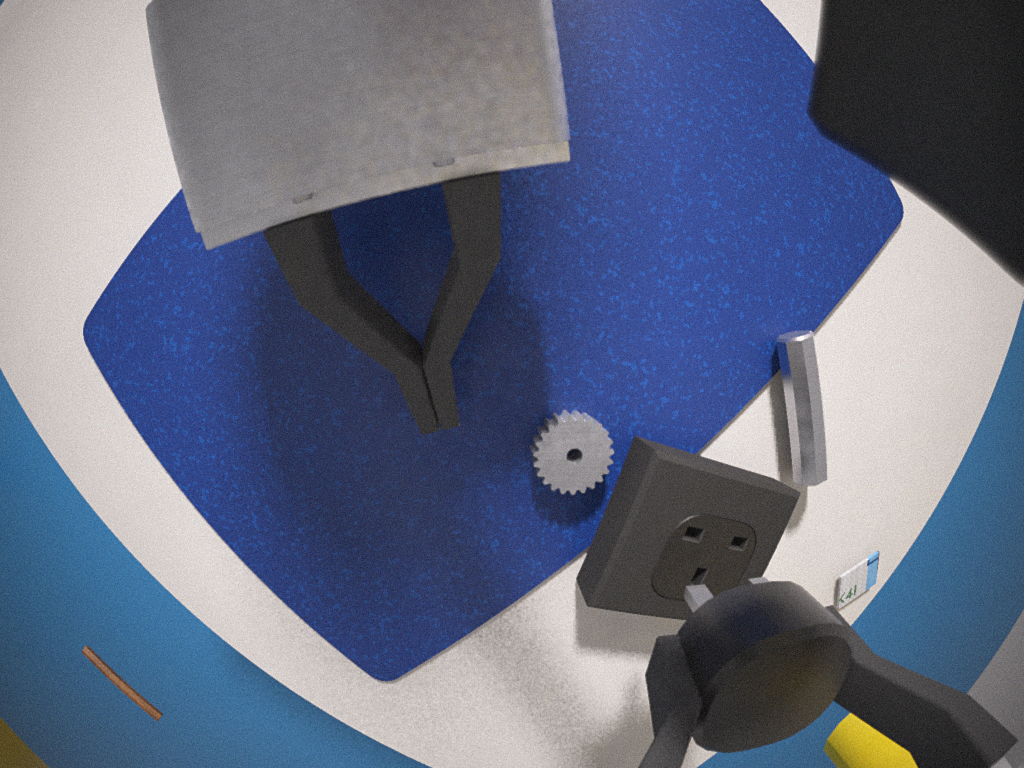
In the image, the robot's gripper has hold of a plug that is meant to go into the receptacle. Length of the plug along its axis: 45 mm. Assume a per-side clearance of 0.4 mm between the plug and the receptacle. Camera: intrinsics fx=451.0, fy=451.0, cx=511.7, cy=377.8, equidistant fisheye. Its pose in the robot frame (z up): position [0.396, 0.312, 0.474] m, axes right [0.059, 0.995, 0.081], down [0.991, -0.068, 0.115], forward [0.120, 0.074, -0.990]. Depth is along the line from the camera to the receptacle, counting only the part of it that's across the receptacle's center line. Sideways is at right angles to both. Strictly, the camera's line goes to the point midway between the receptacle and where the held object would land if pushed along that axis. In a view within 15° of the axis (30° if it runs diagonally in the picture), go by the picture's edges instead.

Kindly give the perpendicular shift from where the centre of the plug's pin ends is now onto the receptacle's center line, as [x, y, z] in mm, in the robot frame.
[-3.6, 7.5, 0.0]
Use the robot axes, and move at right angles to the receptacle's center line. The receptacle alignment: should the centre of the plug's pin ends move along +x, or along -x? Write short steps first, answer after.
Move right ≈ 8.1 mm, along [-0.63, 0.78, 0.00]
Move to the far side ≈ 1.9 mm, along [0.78, 0.63, 0.00]
x: 8.1 × -0.63 + 1.9 × 0.78 = -3.6 mm
=> -x
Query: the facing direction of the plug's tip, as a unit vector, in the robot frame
[0.05, 0.10, -0.99]
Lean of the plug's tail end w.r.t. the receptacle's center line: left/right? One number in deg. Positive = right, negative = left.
-3
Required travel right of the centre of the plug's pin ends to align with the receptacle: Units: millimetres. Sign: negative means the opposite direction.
+8.1
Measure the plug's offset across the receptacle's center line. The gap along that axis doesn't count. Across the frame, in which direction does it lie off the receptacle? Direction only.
left
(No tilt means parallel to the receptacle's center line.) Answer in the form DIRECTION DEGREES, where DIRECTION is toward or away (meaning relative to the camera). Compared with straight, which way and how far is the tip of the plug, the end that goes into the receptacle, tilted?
away 6
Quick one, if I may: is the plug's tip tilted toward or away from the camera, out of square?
Away
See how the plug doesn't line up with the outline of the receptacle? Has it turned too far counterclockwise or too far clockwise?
counterclockwise
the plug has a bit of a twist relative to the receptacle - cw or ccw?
ccw
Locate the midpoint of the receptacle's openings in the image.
(706, 561)
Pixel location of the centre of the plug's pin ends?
(719, 611)
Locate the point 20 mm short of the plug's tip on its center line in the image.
(744, 646)
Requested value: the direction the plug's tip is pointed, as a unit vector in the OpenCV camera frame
[0.03, -0.08, 1.00]
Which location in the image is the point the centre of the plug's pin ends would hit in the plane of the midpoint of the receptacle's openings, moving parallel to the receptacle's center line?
(687, 573)
